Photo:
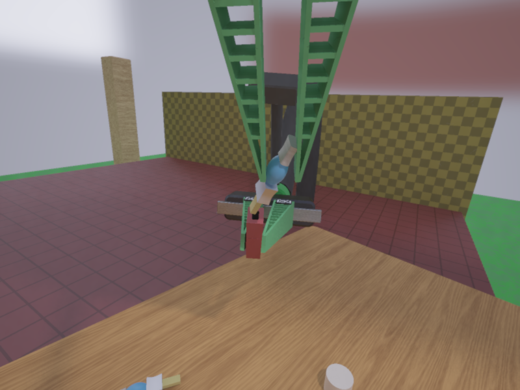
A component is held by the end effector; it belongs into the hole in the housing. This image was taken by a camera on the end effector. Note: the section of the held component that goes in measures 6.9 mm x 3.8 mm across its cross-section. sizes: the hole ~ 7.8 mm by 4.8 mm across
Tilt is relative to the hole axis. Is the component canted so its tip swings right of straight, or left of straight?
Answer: Left
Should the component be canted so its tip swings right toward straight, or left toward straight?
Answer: Right
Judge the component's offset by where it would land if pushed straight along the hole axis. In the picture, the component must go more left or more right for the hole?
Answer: More right
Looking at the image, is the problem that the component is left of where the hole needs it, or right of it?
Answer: It's left of it.
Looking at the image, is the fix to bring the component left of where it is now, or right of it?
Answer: The fix is to bring it right.
